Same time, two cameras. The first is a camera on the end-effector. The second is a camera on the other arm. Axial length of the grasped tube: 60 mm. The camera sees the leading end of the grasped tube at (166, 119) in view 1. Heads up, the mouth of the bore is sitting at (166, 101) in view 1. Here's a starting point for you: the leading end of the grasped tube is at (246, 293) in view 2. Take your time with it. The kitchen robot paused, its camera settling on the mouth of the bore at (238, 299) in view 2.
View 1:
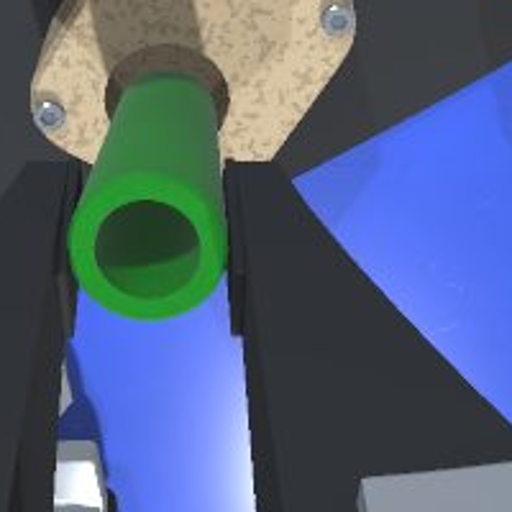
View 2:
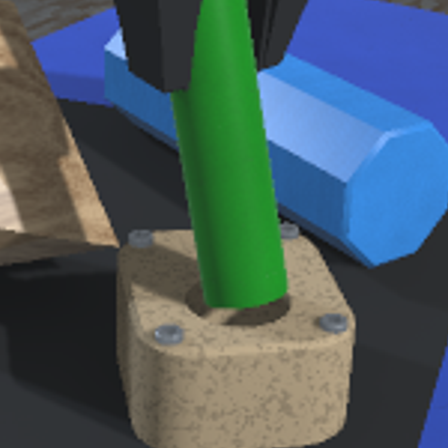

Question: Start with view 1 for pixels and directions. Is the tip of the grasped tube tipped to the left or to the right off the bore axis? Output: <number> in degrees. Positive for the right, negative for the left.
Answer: 2
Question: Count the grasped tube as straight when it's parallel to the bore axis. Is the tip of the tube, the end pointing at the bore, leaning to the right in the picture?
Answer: Yes
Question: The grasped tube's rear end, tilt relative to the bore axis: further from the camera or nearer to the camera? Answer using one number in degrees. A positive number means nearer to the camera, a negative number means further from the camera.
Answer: 16
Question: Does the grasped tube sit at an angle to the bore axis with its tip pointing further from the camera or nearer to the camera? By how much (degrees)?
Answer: further, 16 degrees
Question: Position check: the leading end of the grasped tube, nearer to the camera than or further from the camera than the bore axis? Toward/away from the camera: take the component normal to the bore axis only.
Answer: further
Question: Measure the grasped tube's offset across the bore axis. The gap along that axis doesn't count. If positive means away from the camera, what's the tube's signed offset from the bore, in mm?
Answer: +2.2 mm
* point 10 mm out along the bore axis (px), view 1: (166, 130)
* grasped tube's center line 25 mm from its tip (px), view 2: (226, 168)
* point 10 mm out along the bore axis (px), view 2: (241, 253)
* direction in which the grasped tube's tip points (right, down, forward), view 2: [0.13, 0.96, 0.25]
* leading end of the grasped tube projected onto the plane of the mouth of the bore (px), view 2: (245, 304)
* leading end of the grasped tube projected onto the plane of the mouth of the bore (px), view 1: (166, 112)
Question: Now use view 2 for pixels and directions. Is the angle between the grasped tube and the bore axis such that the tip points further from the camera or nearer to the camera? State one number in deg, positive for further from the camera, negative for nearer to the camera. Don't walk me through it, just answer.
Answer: -10
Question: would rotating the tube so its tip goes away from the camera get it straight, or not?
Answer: yes
